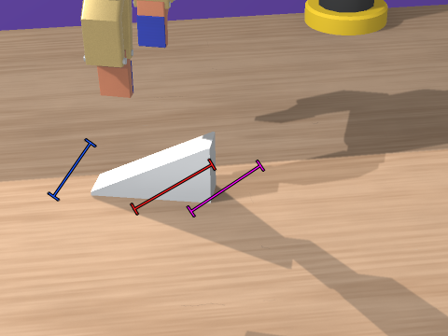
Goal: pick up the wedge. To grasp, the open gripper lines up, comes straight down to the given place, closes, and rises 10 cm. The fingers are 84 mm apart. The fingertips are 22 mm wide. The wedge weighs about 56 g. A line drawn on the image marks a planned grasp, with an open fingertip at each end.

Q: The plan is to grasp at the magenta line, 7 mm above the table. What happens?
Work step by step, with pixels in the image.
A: Open fingertips: [191, 211] and [260, 165]
Way in: clear.
The fingers overlap it by 40 mm from their tips.
They meet a corner or a slope.
That's too steep for friction to hold.
Answer: It slips out as the fingers close.
